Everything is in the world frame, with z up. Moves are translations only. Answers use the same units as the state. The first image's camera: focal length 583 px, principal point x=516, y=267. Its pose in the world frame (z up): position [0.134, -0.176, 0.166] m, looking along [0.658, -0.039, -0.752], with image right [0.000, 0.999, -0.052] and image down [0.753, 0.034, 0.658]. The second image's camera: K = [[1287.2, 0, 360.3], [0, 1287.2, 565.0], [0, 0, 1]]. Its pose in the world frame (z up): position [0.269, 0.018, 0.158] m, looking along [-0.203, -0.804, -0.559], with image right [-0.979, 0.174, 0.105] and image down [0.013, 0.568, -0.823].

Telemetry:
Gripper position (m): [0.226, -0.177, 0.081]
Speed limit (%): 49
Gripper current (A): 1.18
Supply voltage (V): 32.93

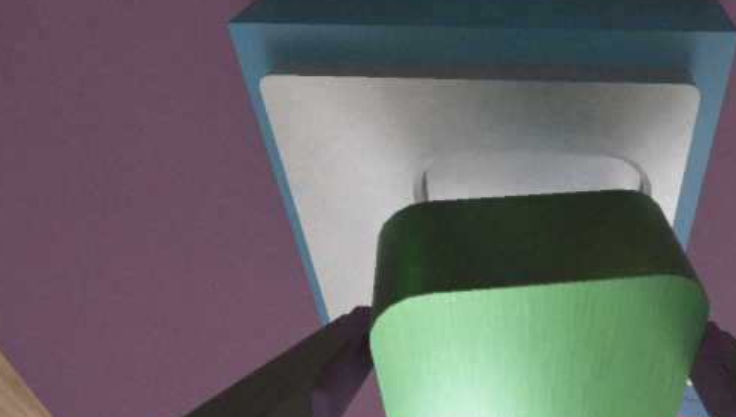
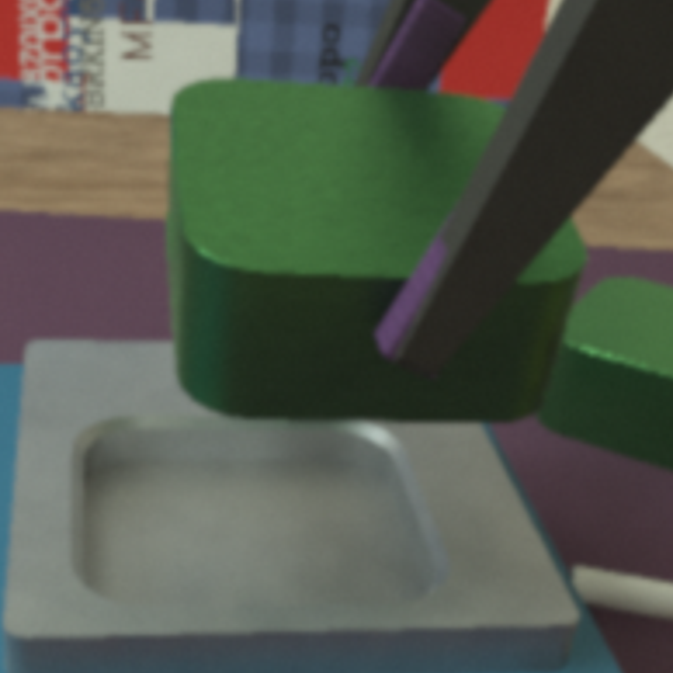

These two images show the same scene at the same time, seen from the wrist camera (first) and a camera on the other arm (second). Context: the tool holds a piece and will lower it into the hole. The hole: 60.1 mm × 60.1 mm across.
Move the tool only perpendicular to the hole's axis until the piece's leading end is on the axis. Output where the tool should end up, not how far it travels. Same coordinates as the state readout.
[0.240, -0.176, 0.081]
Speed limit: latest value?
49%
